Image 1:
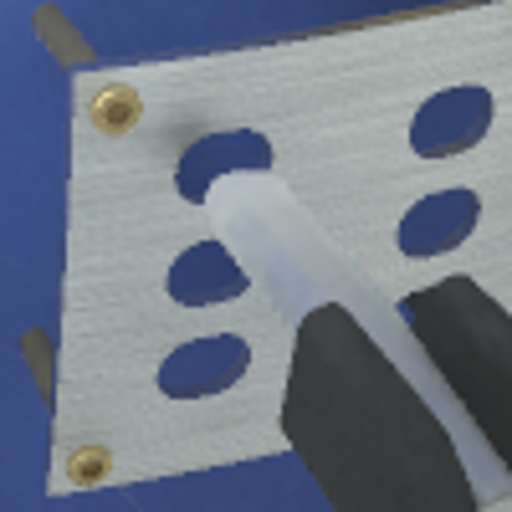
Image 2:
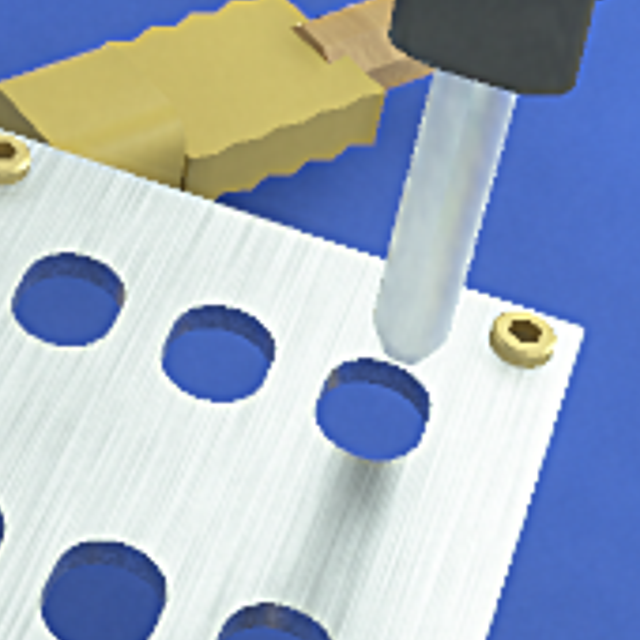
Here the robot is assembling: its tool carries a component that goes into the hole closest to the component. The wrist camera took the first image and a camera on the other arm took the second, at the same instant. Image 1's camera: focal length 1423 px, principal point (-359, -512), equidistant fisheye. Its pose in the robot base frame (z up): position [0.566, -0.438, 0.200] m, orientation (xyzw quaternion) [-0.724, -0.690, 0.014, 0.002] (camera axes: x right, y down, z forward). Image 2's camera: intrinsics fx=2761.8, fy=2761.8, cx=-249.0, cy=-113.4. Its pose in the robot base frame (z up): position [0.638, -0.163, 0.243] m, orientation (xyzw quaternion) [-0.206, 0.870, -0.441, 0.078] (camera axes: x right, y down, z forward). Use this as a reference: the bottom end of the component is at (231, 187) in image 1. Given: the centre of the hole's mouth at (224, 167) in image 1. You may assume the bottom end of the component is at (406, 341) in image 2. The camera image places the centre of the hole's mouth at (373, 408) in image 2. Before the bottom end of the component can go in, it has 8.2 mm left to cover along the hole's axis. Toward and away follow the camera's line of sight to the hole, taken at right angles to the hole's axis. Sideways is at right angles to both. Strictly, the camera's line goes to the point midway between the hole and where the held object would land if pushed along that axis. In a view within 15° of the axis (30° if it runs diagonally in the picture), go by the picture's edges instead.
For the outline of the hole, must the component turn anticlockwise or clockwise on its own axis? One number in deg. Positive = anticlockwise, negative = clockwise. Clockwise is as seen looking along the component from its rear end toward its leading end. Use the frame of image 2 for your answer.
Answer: -3
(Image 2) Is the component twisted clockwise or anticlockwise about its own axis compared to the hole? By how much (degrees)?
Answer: anticlockwise, 3 degrees
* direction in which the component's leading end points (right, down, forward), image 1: [0.02, 0.02, 1.00]
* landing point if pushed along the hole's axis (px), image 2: (391, 398)
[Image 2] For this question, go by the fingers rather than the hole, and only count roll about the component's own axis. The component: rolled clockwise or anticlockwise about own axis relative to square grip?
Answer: anticlockwise
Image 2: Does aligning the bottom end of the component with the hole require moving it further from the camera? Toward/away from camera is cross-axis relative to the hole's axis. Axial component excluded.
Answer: no
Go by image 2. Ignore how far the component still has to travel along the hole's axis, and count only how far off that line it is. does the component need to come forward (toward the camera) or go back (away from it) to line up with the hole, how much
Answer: forward, 2 mm
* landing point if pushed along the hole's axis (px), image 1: (209, 161)
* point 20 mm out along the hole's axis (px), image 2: (410, 267)
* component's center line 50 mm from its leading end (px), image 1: (404, 392)
